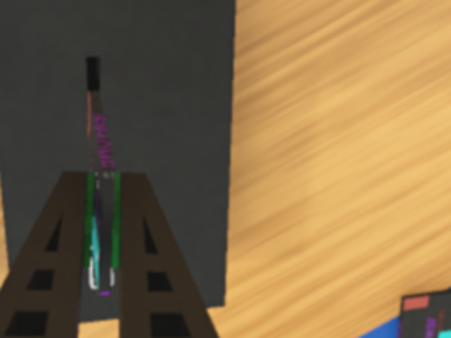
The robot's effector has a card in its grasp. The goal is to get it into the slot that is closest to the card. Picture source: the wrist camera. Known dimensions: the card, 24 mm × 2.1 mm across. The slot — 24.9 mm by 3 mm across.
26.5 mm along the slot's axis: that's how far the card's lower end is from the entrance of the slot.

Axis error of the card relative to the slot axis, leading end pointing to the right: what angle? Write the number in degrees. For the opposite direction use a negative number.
0
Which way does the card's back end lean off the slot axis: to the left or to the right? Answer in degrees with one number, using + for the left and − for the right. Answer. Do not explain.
0
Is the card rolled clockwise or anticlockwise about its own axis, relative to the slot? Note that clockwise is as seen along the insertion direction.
Clockwise
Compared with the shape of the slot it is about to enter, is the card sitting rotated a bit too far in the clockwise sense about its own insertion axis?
Yes
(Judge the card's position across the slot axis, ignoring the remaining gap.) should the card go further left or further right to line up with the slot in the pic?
further right
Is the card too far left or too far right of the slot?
left
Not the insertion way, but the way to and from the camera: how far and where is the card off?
3.3 mm too close to the camera
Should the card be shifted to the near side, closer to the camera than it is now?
No
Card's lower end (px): [92, 143]
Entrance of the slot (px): [94, 104]
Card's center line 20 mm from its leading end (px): [100, 196]
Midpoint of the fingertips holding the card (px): [103, 188]
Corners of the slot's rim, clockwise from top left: [86, 57], [98, 57], [102, 148], [90, 149]
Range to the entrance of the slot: 16.0 cm
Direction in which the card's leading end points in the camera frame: [-0.15, -0.31, 0.94]
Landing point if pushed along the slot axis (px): [85, 93]
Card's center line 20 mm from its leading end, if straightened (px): [100, 196]
